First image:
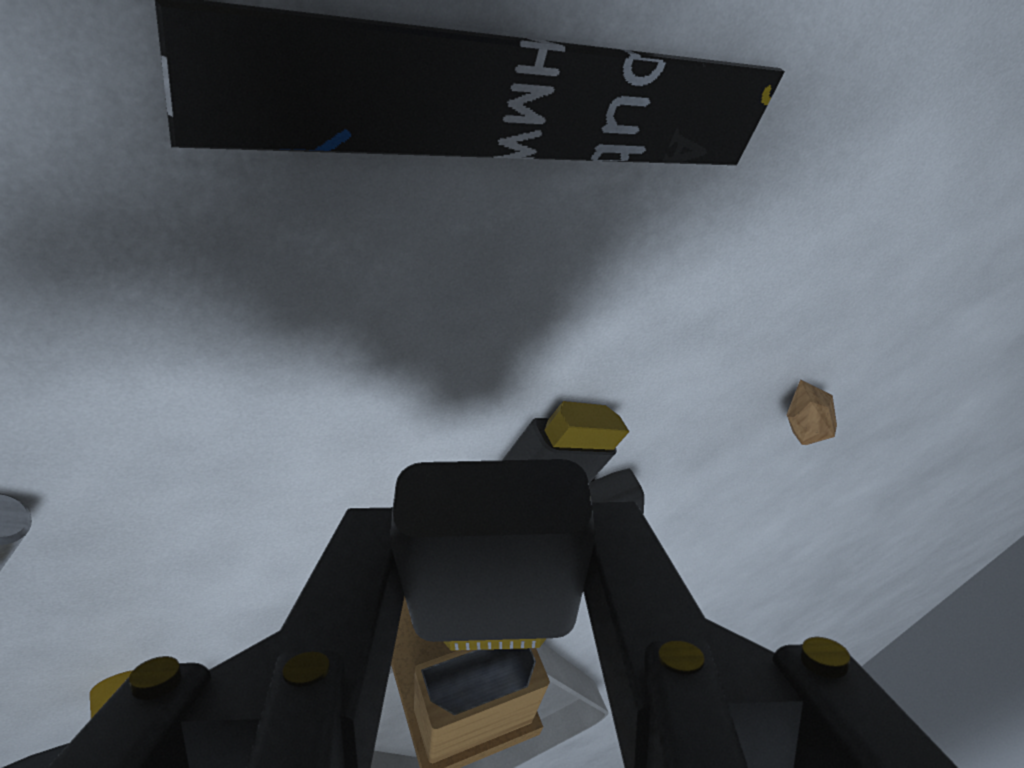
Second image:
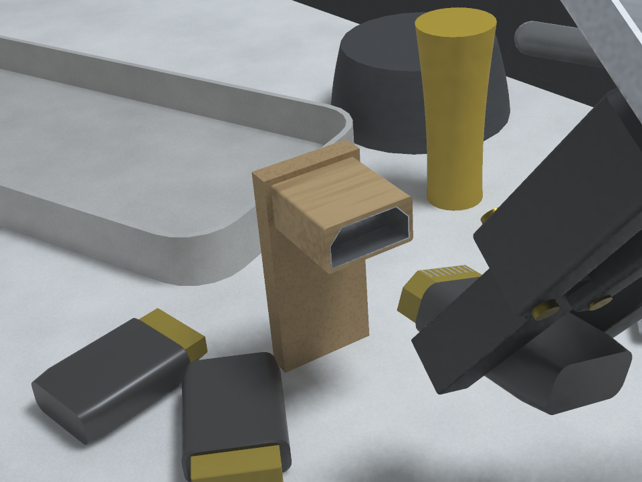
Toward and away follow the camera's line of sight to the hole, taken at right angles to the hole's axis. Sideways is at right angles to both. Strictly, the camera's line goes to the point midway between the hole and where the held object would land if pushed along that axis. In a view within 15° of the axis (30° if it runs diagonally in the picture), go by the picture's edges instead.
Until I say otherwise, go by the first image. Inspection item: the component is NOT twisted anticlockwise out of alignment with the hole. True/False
True
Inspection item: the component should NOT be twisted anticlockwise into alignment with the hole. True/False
False
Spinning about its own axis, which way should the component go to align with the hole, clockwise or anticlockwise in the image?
It should go anticlockwise.
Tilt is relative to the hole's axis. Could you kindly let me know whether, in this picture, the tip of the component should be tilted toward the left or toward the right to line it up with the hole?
The tip should be tilted toward the left.
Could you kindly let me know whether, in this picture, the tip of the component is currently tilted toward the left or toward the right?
The tip is tilted toward the right.
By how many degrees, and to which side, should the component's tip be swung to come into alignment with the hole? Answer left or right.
5 degrees, left
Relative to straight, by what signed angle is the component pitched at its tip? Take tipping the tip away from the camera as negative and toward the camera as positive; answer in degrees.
-3°
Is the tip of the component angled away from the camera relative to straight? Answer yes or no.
yes
